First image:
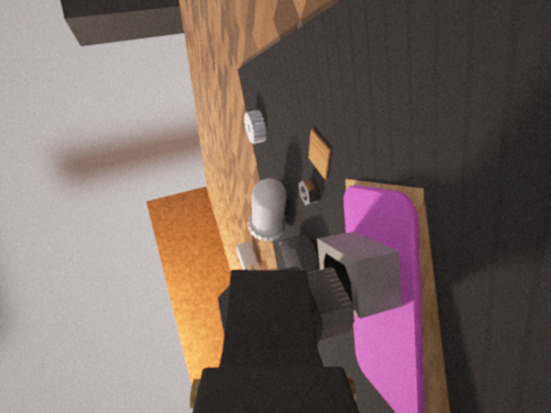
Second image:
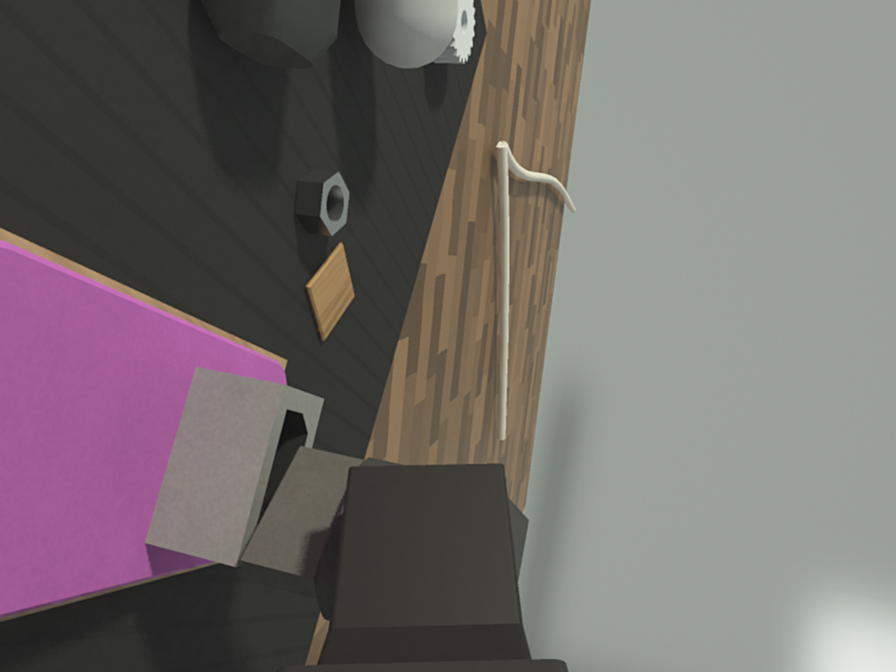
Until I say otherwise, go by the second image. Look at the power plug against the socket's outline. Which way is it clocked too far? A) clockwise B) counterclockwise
A
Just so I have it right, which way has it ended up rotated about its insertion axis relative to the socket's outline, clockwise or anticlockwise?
Clockwise
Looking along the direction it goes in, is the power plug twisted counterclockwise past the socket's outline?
No.
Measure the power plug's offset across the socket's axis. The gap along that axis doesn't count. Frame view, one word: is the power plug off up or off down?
down
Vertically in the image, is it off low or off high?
Low
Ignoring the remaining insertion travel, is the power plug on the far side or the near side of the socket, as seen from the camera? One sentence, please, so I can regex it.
It is on the near side.
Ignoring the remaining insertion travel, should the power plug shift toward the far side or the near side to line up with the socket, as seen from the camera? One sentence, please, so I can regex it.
It should shift toward the far side.
